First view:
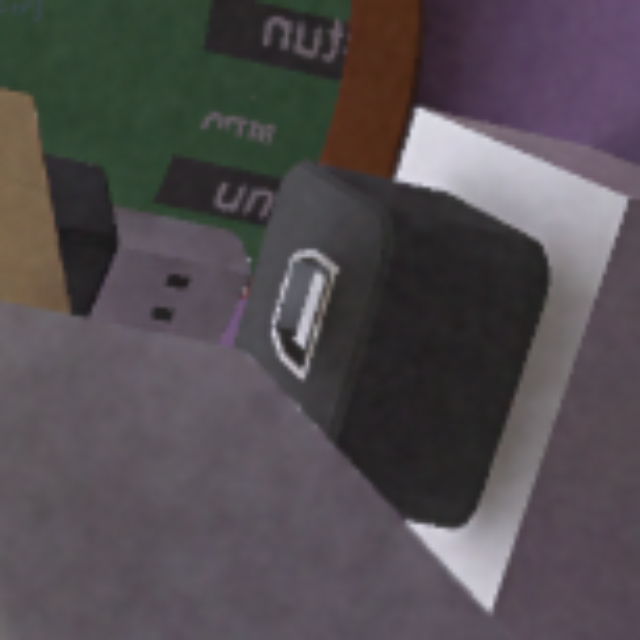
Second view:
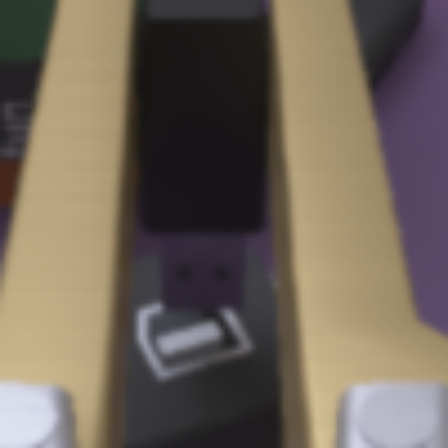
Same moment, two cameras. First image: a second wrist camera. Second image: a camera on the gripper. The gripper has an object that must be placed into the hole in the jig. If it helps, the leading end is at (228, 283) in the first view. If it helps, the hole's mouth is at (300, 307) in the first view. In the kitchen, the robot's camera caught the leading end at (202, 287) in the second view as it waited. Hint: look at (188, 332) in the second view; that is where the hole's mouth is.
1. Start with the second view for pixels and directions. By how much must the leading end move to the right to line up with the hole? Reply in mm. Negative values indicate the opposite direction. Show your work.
Leading end at (202, 287), hole at (188, 332)
Gap along the axis ≈ 7.2 mm
Pushed straight in, it lands at (202, 336)
Its miss has a component of 13.4 px to the right
Scale that way ≈ 9.84 px/mm
Offset = 13.4 / 9.84 = 1.4 mm
So: -1.4

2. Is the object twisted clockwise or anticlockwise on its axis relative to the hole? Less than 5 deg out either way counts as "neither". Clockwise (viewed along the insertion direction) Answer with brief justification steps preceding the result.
Across its leading end, its midline runs from (161, 287) to (243, 287)
Matched to the hole, that would run from (164, 298) to (239, 276)
So it's rolled about 23° clockwise
So: Clockwise

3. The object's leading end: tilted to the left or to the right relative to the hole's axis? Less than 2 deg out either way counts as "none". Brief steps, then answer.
Leading end at (202, 287)
30 mm back along its center line: (203, 40)
If it were straight, that would be at (203, 40)
The difference has a component of 0.0 px to the left
At about 11.68 px/mm, that's 0.0 / 11.68 = 0.0 mm
Its rear end leans asin(0.0 / 30) = 0° that way
So: none
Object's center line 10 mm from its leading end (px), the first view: (114, 259)
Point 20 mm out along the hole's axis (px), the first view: (76, 261)
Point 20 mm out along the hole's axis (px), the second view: (188, 186)
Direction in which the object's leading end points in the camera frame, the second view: [0.00, 0.83, 0.56]
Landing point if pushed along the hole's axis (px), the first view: (308, 299)
